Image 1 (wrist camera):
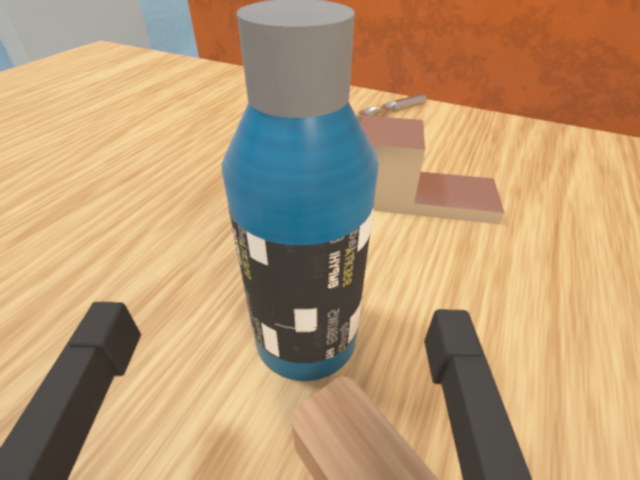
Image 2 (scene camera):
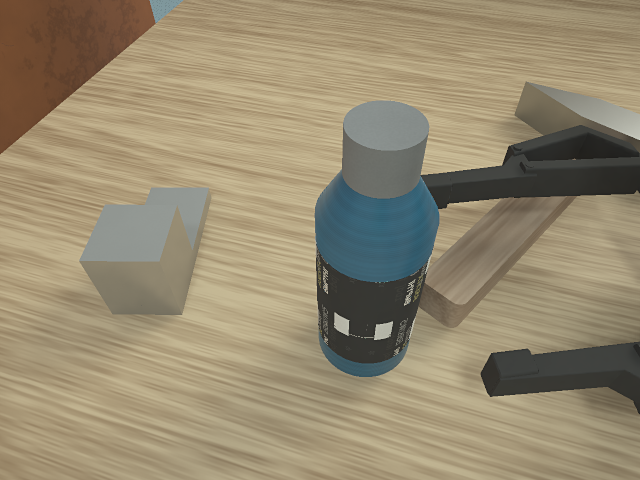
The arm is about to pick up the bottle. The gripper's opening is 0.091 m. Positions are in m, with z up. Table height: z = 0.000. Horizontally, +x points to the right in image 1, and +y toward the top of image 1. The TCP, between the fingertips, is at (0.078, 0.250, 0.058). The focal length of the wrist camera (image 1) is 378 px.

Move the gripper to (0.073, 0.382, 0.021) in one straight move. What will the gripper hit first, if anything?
The hammer

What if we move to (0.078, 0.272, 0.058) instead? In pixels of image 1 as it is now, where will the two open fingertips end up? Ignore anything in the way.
(156, 268) and (415, 273)

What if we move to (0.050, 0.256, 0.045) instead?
(74, 326) and (338, 332)

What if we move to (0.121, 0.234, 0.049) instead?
(272, 384) and (582, 391)

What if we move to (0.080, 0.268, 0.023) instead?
(182, 332) and (406, 337)
